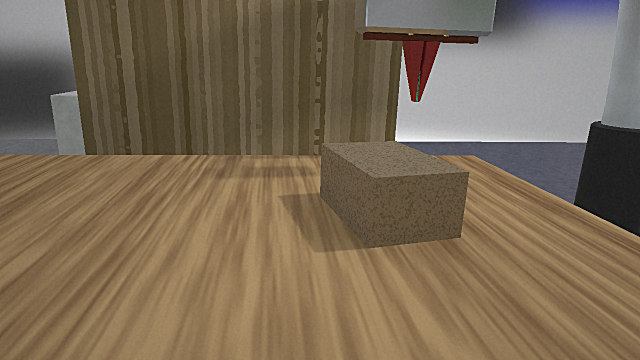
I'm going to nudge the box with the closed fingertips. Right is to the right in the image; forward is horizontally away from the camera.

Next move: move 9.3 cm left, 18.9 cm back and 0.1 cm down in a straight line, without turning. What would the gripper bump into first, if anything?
Nothing
